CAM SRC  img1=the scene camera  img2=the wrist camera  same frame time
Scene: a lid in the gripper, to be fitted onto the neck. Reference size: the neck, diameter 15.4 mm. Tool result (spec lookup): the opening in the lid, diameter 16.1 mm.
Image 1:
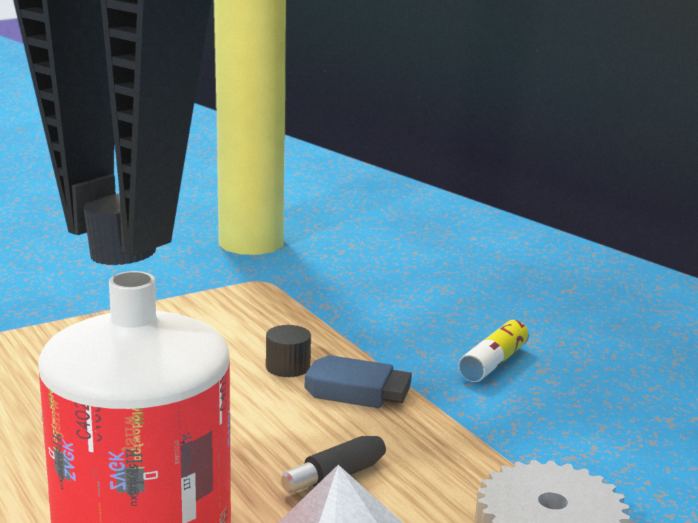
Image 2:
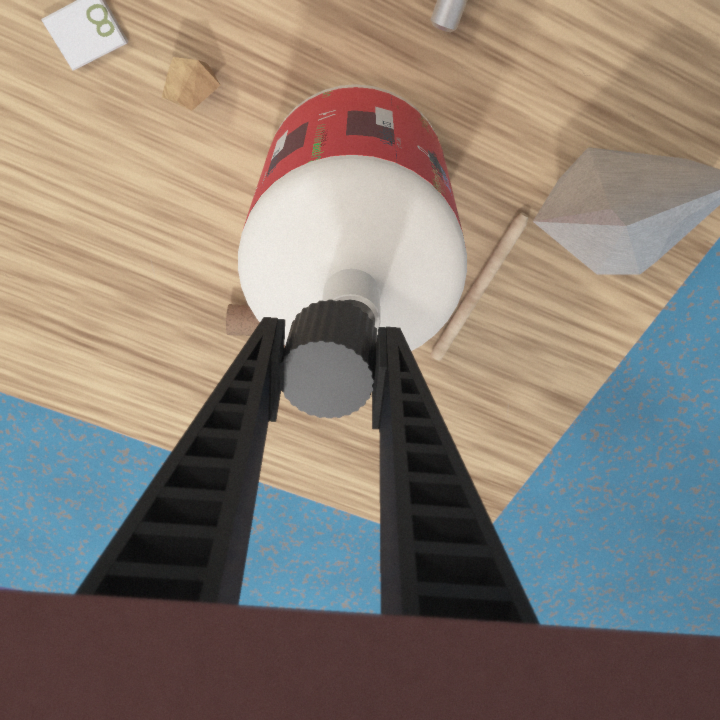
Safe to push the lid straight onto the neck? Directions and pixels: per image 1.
No. Swing the lid's tail end 4° right, pivoting on its leading end. Move the lid 2 mm right and 3 mm closer to the camera. Then guide it straight on.
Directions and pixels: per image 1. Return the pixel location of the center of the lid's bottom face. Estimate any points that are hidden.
[123, 253]
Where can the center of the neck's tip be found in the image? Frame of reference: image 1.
[132, 279]
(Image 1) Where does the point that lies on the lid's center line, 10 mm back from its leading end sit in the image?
[119, 225]
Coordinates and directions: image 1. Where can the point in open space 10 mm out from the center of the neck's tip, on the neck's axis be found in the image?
[130, 252]
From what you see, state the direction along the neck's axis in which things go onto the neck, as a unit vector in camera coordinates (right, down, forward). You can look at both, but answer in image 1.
[-0.03, 0.93, 0.38]
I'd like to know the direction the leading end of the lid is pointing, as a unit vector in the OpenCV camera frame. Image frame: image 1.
[0.05, 0.93, 0.37]
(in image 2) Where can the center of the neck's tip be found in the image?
[350, 321]
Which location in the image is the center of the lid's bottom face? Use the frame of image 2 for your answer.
[334, 337]
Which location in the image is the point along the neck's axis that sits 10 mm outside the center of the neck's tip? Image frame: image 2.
[349, 342]
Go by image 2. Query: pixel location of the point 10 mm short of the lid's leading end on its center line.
[329, 361]
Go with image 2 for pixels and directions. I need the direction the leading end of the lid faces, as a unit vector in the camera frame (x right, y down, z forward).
[0.09, -0.58, 0.81]
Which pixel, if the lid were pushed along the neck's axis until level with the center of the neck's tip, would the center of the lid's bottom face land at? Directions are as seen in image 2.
[335, 320]
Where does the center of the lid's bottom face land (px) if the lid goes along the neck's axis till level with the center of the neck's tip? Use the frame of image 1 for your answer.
[124, 276]
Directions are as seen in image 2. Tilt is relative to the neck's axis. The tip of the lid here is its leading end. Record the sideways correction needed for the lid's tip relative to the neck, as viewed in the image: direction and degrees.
Left, 4°
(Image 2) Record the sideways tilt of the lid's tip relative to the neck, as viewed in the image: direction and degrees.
Right, 4°
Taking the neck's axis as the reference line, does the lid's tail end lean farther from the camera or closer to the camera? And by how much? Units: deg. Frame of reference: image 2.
2° farther
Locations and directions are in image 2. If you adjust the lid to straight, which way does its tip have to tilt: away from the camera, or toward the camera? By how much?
Away from the camera, 2 degrees
